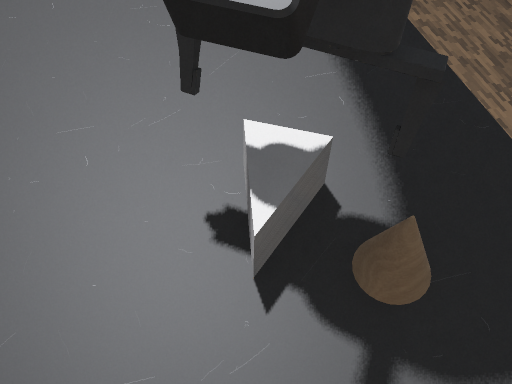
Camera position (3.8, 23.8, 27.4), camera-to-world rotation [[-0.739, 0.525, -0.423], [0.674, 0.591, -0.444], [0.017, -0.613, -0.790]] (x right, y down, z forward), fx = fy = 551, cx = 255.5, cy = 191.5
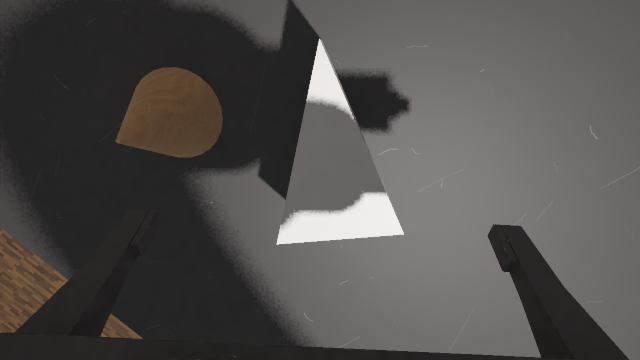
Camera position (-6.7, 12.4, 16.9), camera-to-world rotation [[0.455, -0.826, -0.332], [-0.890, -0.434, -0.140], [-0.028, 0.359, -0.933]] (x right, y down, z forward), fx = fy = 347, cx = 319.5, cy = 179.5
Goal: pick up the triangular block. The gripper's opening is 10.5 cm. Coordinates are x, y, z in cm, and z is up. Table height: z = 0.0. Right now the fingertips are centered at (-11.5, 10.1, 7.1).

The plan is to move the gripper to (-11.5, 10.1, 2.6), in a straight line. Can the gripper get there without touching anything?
Yes
